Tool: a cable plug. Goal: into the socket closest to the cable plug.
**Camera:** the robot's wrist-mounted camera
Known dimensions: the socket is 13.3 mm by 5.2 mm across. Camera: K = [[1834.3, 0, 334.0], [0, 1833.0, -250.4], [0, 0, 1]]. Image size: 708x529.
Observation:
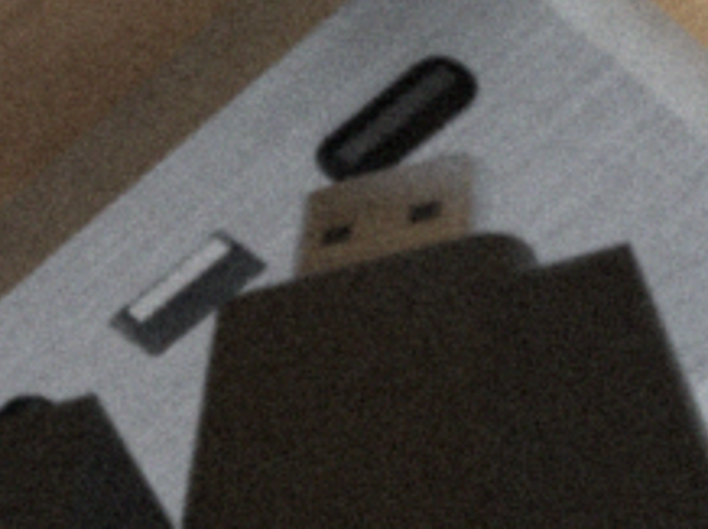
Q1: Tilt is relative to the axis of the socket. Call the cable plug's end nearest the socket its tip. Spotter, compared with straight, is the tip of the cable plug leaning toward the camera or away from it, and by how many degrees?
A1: Toward the camera, 2°
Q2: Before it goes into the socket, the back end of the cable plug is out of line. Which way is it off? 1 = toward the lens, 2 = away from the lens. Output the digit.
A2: 2
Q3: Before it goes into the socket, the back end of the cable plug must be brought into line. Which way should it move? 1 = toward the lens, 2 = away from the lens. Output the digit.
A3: 1
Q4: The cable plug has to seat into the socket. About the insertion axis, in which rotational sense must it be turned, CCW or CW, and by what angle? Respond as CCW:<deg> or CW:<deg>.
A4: CCW:25
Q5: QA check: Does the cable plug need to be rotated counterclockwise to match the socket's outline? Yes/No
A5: Yes
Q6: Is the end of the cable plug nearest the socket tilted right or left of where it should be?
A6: right
